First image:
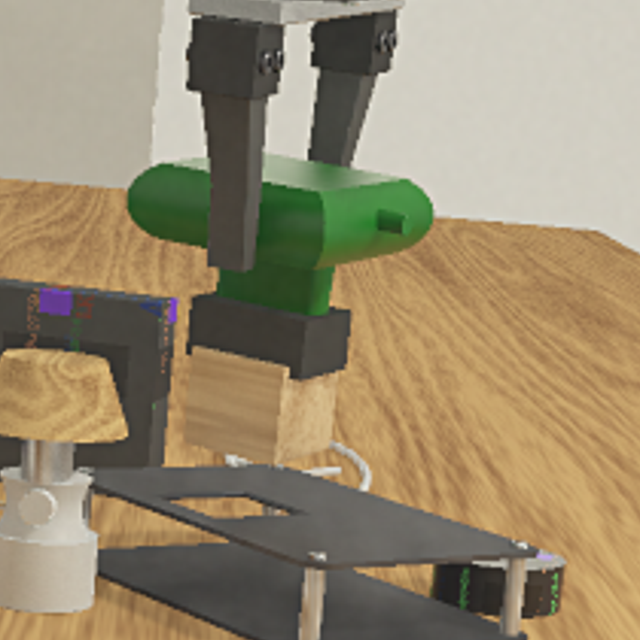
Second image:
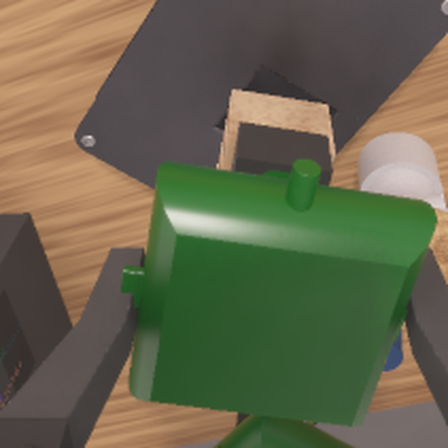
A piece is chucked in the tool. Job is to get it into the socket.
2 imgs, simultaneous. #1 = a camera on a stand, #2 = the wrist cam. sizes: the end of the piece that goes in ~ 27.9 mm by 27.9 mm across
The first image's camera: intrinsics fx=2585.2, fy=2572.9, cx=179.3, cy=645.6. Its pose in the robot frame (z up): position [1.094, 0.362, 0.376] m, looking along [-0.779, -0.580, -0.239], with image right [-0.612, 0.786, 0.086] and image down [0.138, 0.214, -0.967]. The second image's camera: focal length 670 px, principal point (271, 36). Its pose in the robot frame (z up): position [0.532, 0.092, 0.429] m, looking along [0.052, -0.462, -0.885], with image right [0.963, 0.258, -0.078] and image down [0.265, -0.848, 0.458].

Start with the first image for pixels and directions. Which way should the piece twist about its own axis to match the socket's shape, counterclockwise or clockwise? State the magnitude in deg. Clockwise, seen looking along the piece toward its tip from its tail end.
clockwise, 23°
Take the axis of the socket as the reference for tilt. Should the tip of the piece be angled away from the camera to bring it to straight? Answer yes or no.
no
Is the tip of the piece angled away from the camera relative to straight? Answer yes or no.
yes
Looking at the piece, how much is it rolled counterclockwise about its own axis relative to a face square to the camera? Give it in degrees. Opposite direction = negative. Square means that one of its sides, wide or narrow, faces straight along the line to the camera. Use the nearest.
-31
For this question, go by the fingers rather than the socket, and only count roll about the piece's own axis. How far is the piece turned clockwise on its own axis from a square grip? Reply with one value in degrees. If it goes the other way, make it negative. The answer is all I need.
11
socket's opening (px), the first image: (230, 503)
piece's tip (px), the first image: (257, 446)
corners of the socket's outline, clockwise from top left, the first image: (156, 494), (243, 491), (304, 512), (216, 516)
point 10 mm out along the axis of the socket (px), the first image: (233, 466)
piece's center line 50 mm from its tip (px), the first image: (276, 257)
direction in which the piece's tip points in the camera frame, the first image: [-0.09, 0.94, 0.32]
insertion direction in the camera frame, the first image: [-0.09, 0.97, 0.24]
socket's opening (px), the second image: (275, 120)
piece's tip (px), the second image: (271, 134)
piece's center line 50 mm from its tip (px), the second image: (271, 257)
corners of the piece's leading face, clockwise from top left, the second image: (234, 89), (324, 104), (306, 177), (220, 164)
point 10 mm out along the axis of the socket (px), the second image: (273, 139)
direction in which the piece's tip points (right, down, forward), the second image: [0.00, -0.43, 0.90]
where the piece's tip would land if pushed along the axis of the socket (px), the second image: (275, 104)
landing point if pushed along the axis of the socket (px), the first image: (251, 507)
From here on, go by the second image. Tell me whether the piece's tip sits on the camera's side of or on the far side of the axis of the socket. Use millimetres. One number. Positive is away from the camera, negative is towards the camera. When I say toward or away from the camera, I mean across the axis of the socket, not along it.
-5.9
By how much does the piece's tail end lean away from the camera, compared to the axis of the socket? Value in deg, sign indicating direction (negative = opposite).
-3
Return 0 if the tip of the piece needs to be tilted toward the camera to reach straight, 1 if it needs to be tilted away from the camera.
0
